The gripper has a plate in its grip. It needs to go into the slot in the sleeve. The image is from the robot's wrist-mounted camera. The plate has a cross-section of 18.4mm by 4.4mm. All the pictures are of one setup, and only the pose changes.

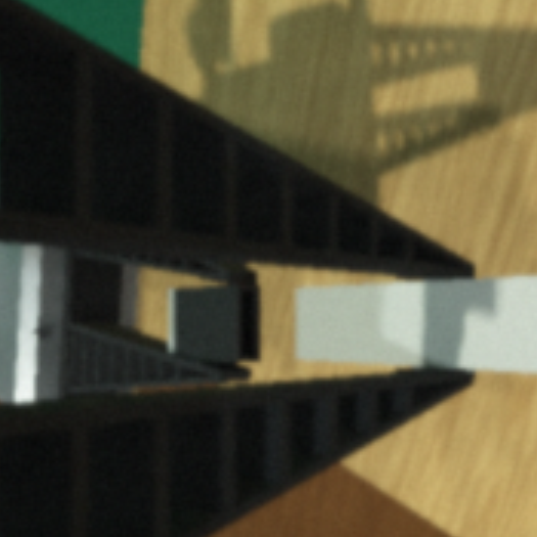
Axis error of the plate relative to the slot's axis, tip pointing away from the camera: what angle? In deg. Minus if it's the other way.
0
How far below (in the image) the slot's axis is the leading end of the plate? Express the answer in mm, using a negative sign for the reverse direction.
0
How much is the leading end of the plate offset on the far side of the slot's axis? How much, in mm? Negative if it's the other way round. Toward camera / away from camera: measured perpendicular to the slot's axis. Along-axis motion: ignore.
0
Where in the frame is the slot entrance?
(249, 323)

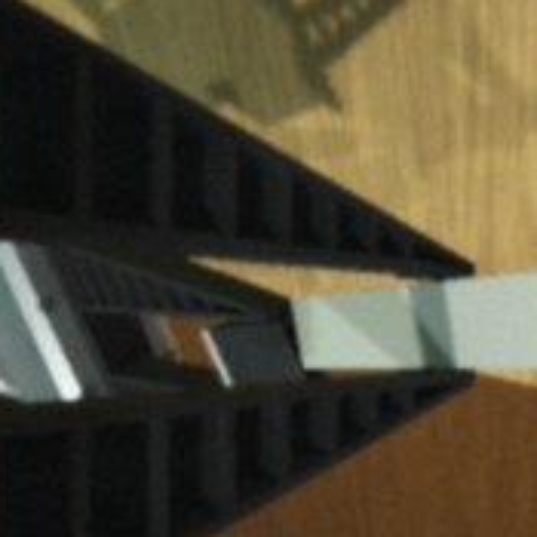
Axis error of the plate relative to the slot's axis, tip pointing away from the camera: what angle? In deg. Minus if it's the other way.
0
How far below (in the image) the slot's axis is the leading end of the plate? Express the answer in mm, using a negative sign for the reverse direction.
-6
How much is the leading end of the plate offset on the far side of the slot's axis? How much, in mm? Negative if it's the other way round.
-3
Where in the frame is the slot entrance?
(305, 353)

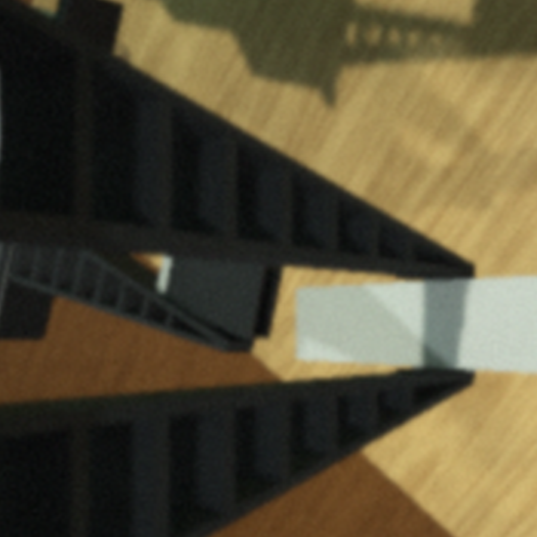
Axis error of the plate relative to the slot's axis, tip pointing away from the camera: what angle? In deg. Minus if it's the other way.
16
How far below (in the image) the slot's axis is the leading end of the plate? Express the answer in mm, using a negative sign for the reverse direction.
2
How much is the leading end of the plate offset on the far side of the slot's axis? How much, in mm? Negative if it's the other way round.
-5
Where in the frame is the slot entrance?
(267, 302)

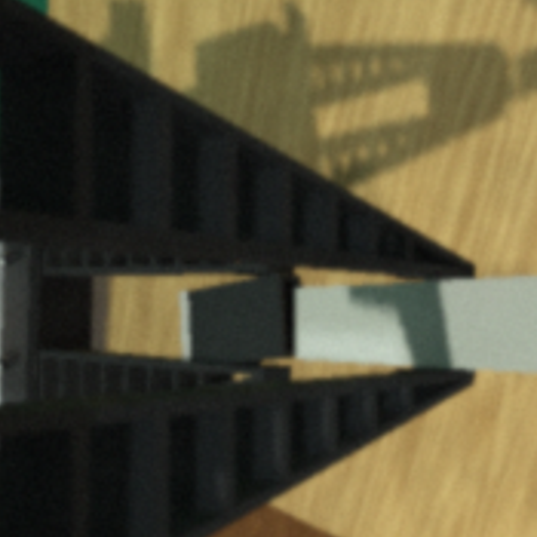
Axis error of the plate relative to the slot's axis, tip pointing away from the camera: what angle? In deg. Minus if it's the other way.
10
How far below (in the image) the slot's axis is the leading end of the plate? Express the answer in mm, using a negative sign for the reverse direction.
3
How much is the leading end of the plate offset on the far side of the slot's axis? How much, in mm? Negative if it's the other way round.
0
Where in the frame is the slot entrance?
(292, 315)

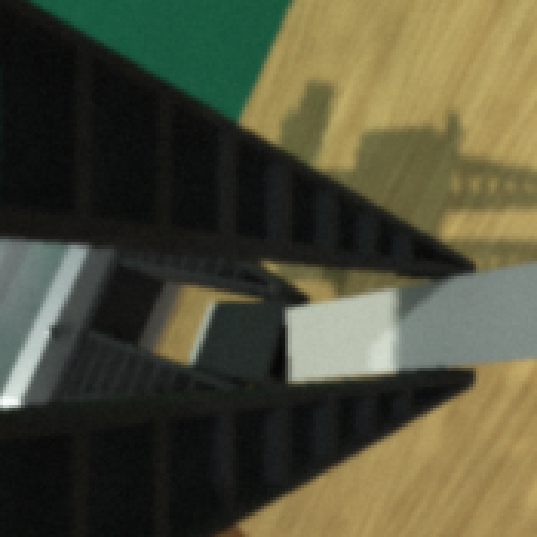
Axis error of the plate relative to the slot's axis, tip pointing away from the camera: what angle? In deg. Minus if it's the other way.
-2
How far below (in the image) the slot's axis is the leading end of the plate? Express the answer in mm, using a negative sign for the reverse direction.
0
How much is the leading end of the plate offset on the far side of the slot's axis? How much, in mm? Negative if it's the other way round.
0
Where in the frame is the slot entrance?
(287, 344)

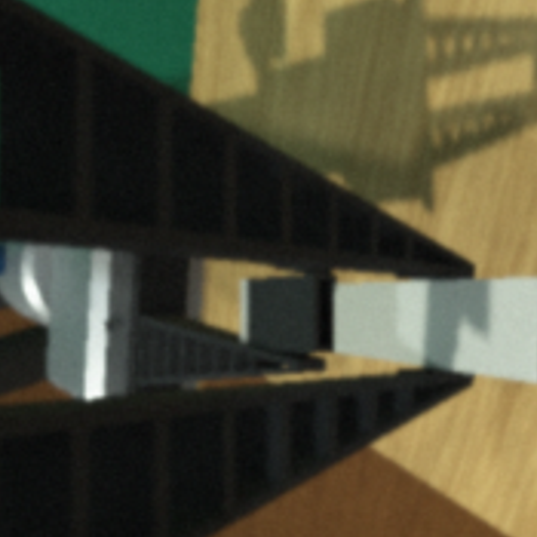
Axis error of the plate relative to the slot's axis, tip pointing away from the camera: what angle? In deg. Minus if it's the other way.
11
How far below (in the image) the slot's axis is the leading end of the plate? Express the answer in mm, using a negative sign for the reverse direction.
1
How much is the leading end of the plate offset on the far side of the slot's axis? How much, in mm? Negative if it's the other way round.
-1
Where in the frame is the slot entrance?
(326, 313)

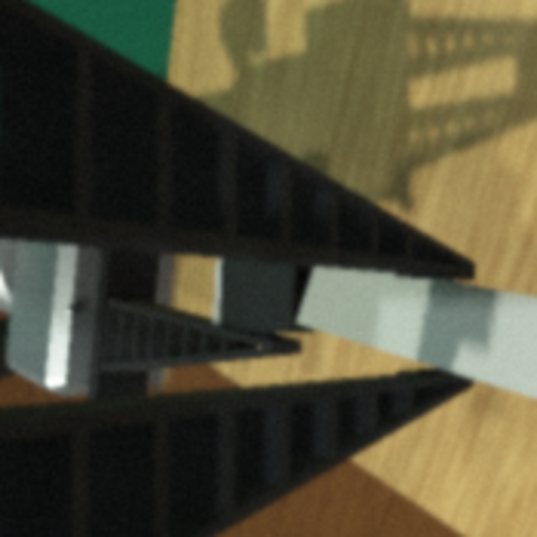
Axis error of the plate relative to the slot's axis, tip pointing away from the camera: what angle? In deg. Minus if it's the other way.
4
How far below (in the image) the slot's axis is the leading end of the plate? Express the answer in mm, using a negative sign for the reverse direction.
0
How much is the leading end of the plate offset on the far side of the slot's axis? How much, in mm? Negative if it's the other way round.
-2
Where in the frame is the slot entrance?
(303, 292)

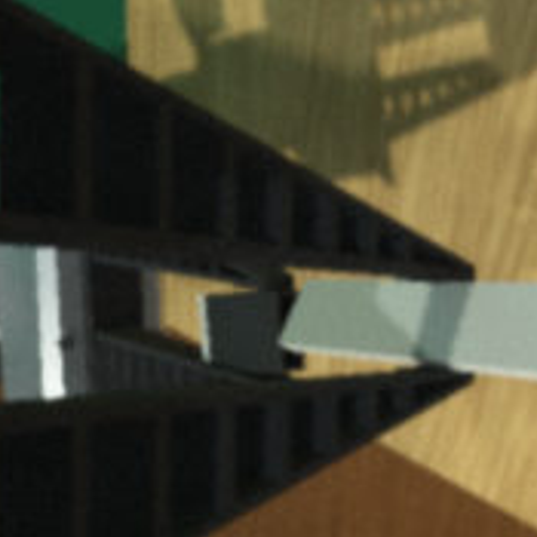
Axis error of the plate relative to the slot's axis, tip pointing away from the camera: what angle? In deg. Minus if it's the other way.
-2
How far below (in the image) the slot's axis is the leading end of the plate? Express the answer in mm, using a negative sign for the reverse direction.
-4
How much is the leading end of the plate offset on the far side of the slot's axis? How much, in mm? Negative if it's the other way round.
-2
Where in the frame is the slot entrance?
(290, 331)
